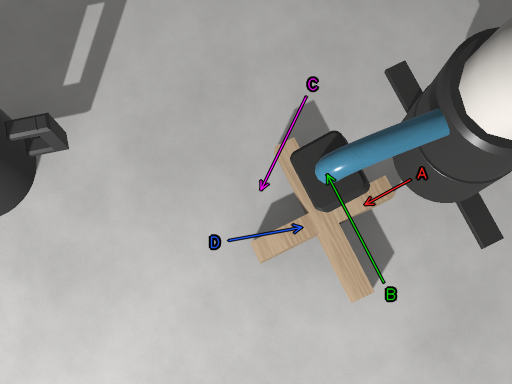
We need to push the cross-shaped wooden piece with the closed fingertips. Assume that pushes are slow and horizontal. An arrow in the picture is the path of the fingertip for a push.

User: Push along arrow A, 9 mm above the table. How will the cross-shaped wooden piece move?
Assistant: It slides along with almost no turn.
